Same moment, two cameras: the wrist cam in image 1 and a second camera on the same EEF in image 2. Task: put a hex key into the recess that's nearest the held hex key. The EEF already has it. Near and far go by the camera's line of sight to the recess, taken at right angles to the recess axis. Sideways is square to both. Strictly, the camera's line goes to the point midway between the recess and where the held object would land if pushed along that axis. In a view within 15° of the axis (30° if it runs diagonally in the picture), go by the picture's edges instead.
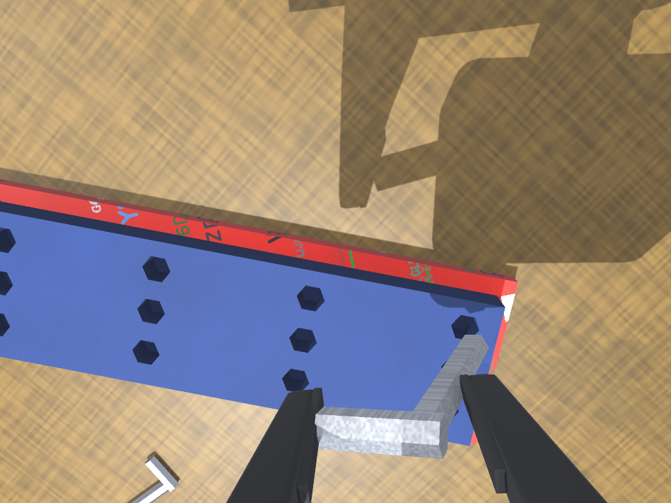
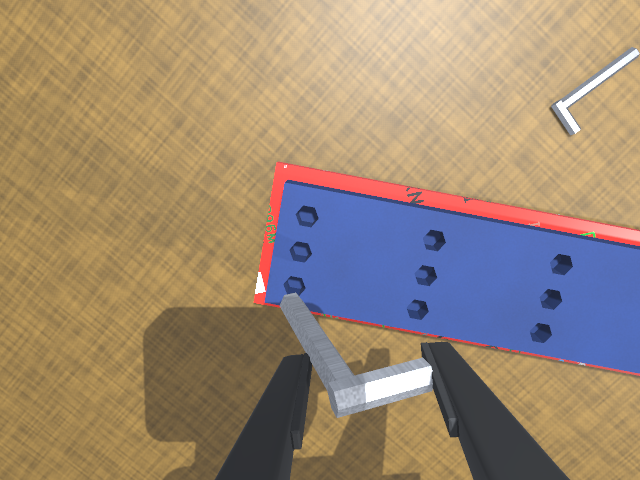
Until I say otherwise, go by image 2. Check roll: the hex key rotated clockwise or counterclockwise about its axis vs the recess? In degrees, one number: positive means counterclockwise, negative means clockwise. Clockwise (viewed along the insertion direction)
17
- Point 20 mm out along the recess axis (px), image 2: (289, 303)
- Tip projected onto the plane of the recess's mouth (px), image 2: (295, 287)
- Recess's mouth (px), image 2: (294, 286)
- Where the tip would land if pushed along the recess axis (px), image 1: (464, 325)
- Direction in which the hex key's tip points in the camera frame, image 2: [-0.29, -0.27, 0.92]
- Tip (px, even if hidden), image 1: (473, 346)
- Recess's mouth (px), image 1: (465, 327)
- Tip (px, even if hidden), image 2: (290, 302)
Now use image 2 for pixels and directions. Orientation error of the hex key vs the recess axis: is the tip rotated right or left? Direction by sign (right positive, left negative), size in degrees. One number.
-19
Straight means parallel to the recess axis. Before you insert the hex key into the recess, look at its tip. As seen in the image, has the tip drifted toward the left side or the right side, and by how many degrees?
The left side, 19 degrees
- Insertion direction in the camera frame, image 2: [0.04, -0.21, 0.98]
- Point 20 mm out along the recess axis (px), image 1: (476, 351)
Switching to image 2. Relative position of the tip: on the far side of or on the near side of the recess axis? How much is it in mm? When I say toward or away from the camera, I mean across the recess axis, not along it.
0.5 mm to the far side
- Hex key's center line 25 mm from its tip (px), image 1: (457, 374)
